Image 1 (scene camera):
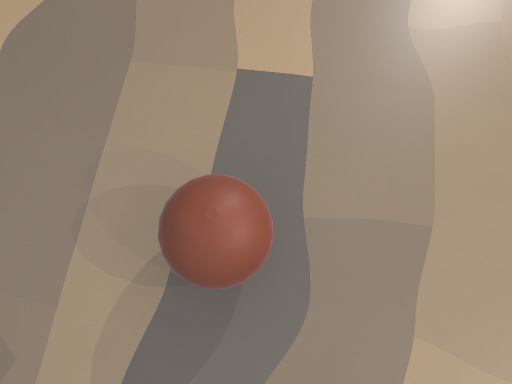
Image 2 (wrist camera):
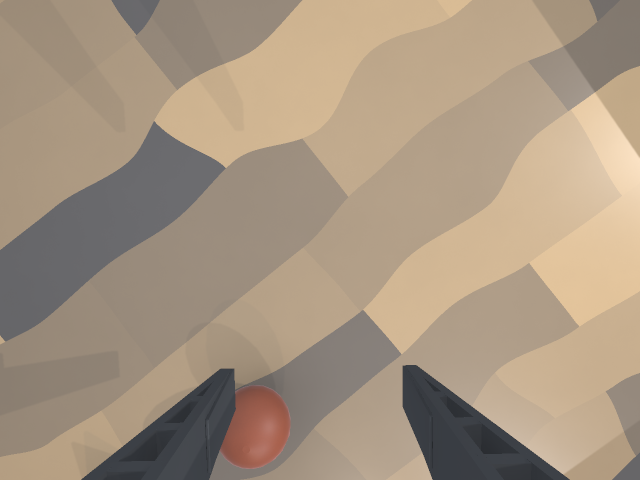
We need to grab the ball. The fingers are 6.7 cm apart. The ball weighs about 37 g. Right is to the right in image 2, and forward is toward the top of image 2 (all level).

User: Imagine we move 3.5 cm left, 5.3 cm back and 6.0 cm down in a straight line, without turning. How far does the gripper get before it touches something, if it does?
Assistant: All the way
